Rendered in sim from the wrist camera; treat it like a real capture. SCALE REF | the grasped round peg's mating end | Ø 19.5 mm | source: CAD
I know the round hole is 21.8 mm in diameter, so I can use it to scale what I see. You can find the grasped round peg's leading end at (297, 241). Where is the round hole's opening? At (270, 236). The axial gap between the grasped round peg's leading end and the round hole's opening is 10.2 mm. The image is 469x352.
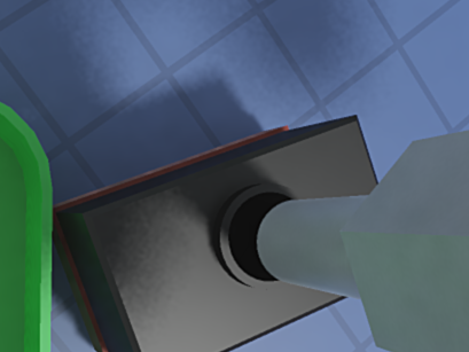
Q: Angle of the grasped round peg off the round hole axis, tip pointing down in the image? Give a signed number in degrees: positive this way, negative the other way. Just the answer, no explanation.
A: 0
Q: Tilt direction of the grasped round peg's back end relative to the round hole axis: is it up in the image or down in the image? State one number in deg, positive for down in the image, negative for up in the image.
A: 0
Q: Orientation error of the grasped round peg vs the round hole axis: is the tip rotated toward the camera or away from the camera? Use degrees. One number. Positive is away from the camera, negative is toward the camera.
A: +4
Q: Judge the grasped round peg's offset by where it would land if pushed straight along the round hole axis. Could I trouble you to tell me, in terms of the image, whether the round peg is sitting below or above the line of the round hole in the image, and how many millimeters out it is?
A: Below, 1 mm
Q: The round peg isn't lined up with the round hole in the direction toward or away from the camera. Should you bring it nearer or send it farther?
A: Nearer
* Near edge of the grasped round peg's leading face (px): (257, 238)
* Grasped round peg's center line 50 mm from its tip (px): (395, 249)
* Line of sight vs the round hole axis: 22°
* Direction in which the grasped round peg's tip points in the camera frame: [-0.31, 0.00, 0.95]
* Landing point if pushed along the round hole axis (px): (280, 240)
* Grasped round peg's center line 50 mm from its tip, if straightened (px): (414, 253)
